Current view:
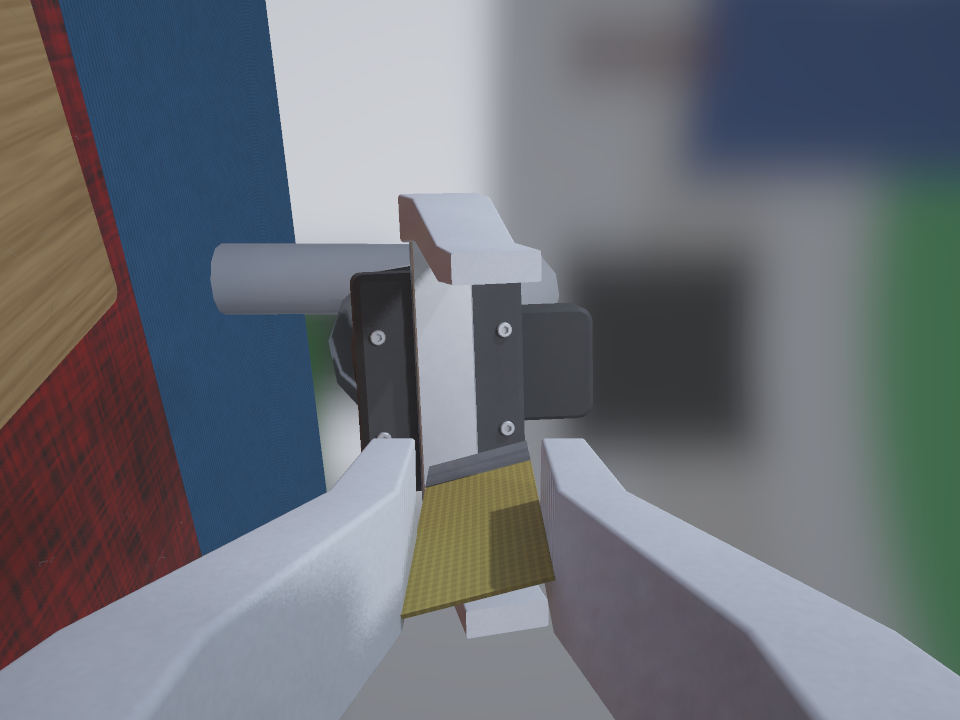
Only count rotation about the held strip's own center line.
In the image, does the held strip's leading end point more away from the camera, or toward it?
away
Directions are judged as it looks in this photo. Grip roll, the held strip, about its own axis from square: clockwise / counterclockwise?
counterclockwise
